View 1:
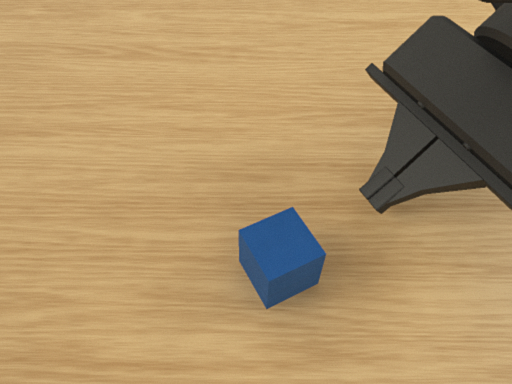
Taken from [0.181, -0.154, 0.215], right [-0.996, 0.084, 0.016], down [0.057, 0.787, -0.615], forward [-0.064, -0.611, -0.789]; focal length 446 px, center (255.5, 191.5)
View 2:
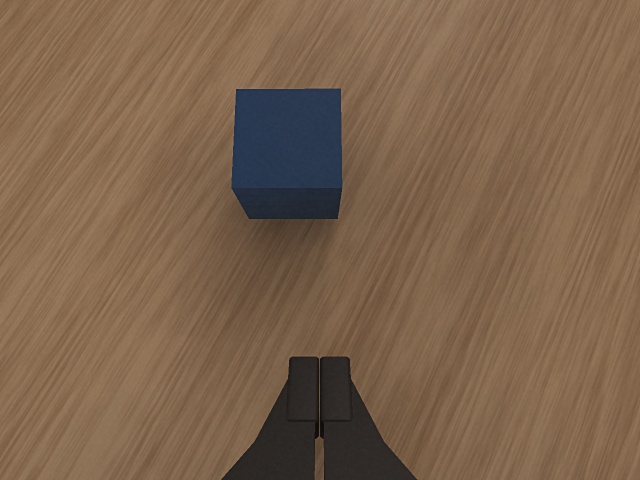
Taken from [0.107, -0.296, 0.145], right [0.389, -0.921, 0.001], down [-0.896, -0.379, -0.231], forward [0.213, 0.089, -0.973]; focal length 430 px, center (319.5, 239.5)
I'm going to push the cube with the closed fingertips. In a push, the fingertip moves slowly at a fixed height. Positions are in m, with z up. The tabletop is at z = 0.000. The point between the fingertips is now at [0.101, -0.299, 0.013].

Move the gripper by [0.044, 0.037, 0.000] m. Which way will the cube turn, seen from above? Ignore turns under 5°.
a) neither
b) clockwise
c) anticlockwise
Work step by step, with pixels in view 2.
The push goes from [319, 365] to [266, 188].
In view 2, it goes mostly up.
The center of mass is at [291, 159].
The push's line passes left of the center of mass.
Pushing up, left of the center of mass, turns it clockwise.
Answer: b
